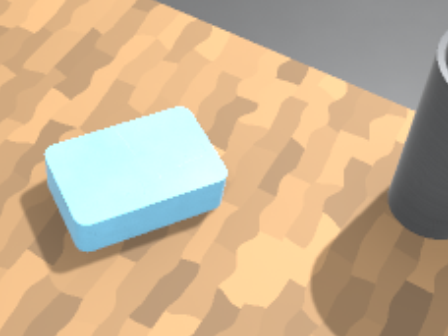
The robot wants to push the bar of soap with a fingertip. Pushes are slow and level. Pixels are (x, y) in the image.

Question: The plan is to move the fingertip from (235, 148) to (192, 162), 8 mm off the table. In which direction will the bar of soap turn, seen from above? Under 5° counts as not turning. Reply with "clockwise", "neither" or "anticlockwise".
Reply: neither
